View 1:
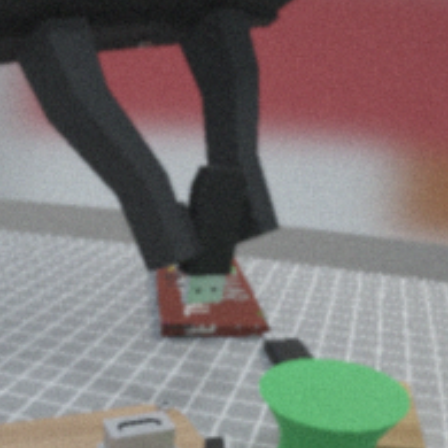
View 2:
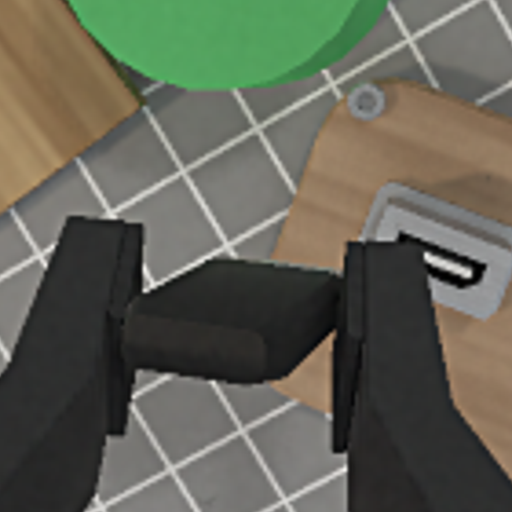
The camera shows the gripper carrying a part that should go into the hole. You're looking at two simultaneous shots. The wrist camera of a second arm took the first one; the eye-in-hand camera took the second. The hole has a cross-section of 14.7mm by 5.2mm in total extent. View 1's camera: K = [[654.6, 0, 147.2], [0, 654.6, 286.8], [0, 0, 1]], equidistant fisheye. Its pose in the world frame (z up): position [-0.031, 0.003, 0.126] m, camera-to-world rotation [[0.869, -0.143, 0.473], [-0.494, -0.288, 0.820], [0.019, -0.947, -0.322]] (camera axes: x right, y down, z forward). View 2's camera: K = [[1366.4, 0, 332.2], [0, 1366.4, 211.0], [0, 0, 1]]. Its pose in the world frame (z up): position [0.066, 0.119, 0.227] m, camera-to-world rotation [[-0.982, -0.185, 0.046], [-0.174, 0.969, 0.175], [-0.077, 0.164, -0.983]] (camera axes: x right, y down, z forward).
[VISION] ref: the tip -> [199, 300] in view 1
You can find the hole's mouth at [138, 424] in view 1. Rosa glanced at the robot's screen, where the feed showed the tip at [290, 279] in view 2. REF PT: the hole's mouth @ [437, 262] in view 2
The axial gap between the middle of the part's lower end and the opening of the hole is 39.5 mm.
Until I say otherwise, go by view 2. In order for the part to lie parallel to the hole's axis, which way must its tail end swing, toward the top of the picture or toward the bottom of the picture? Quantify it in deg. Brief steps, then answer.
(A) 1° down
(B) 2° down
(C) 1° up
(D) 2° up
Tip at [290, 279]
30 mm back along its center line: [224, 326]
If it were straight, that would be at [260, 340]
The difference has a component of 11.9 px toward the top of the picture
At about 9.21 px/mm, that's 11.9 / 9.21 = 1.3 mm
Its tail end leans asin(1.3 / 30) = 2° that way, so its tip points toward the bottom of the picture
=> B
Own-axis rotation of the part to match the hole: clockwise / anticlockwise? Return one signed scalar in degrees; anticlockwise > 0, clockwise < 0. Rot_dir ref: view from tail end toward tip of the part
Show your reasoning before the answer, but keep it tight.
Across its tip, its midline runs from [289, 296] to [292, 262]
Matched to the hole, that would run from [284, 295] to [296, 263]
So it's rolled about 15° anticlockwise
=> -15
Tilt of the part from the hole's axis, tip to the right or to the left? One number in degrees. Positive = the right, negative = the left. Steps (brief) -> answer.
Tip at [290, 279]
30 mm back along its center line: [224, 326]
If it were straight, that would be at [260, 340]
The difference has a component of 35.7 px to the left
At about 9.4 px/mm, that's 35.7 / 9.4 = 3.8 mm
Its tail end leans asin(3.8 / 30) = 7° that way, so its tip points to the right
=> +7
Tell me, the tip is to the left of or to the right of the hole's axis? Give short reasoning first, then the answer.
Tip at [290, 279], hole at [437, 262]
Gap along the axis ≈ 39.5 mm
Pushed straight in, it lands at [317, 225]
Its miss has a component of 120.0 px to the left
Scale that way ≈ 6.44 px/mm
Offset = 120.0 / 6.44 = 18.6 mm
=> left
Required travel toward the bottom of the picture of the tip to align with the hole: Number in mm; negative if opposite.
+5.6
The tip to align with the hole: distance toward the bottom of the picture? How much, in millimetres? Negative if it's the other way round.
+5.6
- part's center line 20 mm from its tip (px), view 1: [210, 237]
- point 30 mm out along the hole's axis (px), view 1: [140, 338]
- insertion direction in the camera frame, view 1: [-0.02, 0.95, 0.32]
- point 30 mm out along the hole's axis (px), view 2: [437, 308]
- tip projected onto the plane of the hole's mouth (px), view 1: [193, 413]
